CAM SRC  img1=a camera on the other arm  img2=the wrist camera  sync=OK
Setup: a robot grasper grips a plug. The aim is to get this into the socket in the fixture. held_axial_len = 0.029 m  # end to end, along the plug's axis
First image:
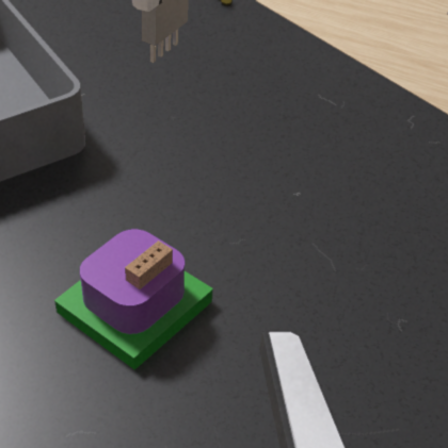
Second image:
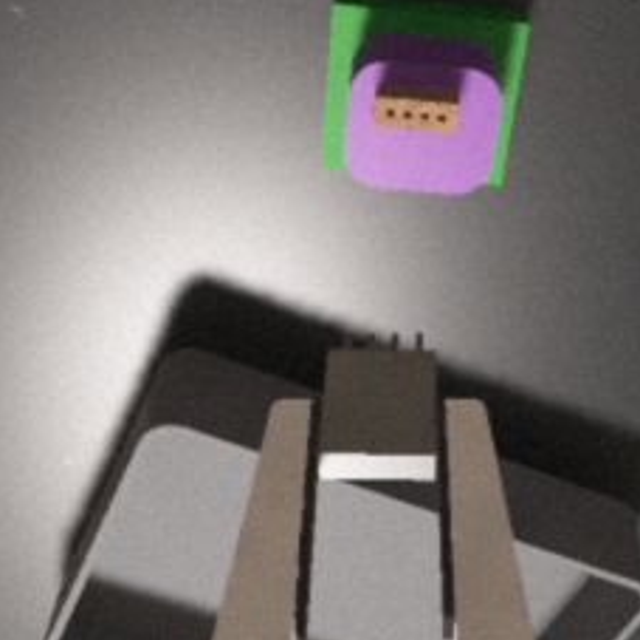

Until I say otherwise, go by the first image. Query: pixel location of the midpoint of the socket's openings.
(148, 258)

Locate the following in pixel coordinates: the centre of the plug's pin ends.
(164, 52)

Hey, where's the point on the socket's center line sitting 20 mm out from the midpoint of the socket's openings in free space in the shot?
(147, 215)

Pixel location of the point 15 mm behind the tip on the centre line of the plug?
(165, 3)

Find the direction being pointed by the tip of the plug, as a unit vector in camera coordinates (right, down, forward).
[0.04, 0.69, 0.72]

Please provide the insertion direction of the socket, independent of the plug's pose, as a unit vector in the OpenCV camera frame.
[0.07, 0.69, 0.72]

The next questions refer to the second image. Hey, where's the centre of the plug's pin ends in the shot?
(383, 335)

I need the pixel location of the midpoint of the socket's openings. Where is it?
(416, 115)

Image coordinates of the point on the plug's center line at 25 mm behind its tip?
(378, 446)

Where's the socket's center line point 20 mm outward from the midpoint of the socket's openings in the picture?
(417, 162)

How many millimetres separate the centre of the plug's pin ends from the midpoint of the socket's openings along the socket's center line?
78.6 mm

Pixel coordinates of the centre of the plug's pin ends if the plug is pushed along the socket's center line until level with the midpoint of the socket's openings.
(387, 102)

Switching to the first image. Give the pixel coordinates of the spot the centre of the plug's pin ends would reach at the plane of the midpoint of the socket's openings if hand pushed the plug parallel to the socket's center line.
(166, 251)

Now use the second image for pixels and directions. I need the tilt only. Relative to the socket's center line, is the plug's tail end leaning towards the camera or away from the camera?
Towards

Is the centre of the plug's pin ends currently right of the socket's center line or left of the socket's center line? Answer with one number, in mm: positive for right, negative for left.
-5.9

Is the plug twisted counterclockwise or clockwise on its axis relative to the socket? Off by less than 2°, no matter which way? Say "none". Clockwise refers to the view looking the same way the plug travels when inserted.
Counterclockwise

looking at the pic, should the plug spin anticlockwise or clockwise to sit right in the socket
clockwise

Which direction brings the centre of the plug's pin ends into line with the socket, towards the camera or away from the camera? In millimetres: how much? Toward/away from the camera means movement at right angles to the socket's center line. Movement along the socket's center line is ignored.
Away, 3.0 mm

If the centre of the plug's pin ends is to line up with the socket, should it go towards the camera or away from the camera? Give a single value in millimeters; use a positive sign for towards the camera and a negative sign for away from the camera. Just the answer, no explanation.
-3.0

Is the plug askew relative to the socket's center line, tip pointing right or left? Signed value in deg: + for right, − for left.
+1

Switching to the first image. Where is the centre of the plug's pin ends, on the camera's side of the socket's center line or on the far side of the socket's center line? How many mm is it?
Far side, 2.9 mm

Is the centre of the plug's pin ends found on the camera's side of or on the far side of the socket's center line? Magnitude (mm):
Far side, 2.9 mm
